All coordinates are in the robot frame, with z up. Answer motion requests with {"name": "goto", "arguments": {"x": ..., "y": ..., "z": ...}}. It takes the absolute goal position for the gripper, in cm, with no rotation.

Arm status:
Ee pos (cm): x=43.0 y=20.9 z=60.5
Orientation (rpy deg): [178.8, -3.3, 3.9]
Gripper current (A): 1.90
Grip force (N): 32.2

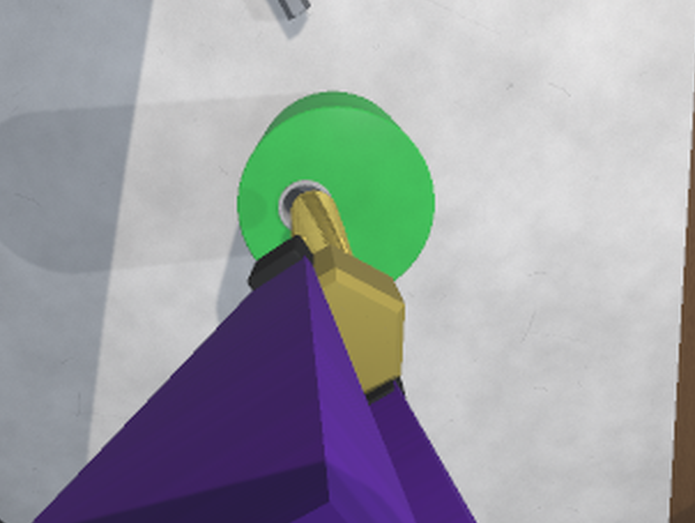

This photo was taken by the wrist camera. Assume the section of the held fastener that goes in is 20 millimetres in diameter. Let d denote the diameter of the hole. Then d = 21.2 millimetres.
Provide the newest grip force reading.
32.2 N
